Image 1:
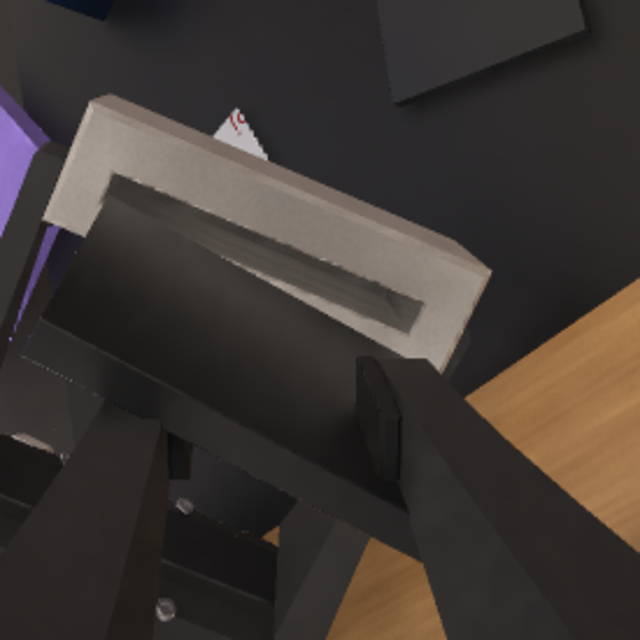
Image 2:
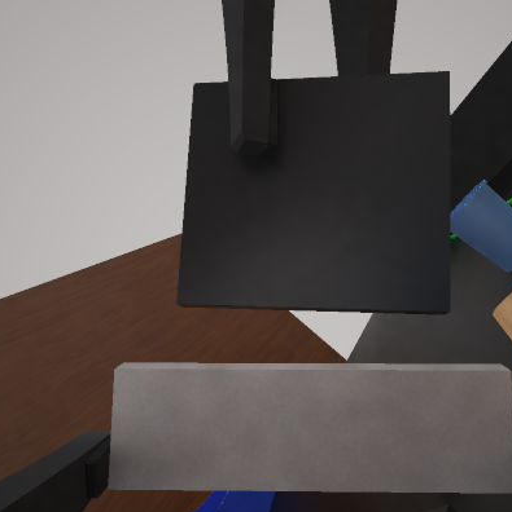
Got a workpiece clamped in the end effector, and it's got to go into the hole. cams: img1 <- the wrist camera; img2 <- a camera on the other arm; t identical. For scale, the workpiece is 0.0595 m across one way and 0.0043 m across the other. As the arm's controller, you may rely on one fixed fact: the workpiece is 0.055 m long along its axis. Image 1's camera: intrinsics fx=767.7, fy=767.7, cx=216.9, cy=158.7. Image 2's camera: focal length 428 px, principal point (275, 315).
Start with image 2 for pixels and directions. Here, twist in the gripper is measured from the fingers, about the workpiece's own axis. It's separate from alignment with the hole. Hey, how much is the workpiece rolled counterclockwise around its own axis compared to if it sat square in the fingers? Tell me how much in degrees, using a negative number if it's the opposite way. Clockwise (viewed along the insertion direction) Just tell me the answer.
-30
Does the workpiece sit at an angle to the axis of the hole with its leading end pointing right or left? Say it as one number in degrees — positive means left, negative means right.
3
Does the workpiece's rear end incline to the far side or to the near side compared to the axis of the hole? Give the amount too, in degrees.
0°
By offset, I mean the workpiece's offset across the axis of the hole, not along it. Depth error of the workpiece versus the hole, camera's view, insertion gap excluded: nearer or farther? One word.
nearer
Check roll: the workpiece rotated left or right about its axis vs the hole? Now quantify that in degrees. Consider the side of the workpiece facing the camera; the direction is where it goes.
left, 7°
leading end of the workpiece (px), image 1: (259, 290)
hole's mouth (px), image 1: (263, 255)
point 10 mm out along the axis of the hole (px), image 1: (265, 270)
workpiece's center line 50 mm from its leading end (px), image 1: (295, 452)
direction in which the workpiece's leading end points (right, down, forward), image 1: [-0.02, -0.17, 0.99]
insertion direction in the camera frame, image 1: [0.01, -0.14, 0.99]
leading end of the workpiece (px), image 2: (307, 309)
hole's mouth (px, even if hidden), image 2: (307, 364)
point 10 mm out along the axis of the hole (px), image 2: (306, 320)
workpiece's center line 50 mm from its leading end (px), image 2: (316, 101)
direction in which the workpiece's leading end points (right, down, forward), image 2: [-0.05, 0.99, -0.12]
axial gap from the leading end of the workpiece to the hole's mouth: 12.0 mm
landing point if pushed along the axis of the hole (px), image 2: (308, 364)
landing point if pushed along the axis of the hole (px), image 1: (256, 270)
